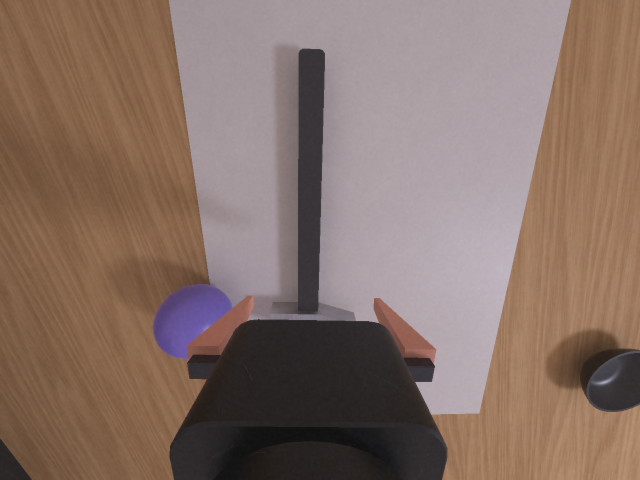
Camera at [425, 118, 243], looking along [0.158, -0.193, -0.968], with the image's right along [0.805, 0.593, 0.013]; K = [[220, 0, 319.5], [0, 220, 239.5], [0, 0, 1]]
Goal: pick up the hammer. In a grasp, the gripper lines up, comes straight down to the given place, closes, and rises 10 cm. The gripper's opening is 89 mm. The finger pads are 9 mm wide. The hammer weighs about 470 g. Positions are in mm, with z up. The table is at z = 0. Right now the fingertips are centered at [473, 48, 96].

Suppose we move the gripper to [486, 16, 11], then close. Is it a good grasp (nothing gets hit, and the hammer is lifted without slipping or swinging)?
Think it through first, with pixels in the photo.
Open fingertips: [268, 288] and [346, 290]
Their height above the table: 11 mm
Way in: clear.
The fingers overlap it by 8 mm from their tips.
Width at the pads: 22 mm
Once gripped, the pads press on it head-on.
Weight: about 470 g
Center of mass: [305, 302], 16 mm horizontally from the middle of where it's gripped
The pads can hold that.
Answer: Yes.
